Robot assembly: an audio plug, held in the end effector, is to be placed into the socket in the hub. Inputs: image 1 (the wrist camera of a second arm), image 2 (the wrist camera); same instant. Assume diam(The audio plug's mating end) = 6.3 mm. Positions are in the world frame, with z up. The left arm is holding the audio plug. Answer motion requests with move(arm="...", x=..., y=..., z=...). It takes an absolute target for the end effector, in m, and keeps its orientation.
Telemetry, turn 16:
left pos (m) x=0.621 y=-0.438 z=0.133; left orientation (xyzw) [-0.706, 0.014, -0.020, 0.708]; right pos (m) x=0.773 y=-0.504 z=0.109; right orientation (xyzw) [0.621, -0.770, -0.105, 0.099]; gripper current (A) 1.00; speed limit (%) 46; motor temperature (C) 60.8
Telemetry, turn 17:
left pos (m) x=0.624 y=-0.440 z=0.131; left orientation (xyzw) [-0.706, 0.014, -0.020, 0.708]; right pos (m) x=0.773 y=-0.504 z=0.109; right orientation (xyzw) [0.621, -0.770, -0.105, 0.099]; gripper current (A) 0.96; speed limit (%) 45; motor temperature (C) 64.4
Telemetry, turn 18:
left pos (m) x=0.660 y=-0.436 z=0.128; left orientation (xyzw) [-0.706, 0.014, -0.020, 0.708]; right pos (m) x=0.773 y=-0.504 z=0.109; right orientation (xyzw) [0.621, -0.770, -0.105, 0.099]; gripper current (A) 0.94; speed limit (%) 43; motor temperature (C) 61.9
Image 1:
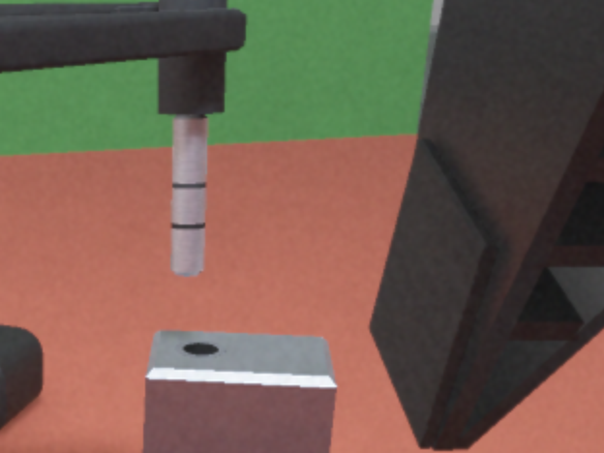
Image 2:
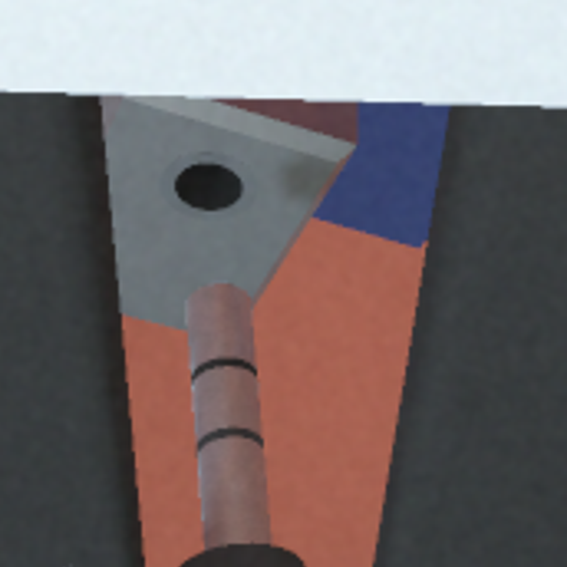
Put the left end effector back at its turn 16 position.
move(arm="left", x=0.621, y=-0.438, z=0.133)

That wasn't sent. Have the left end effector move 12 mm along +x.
move(arm="left", x=0.672, y=-0.436, z=0.128)
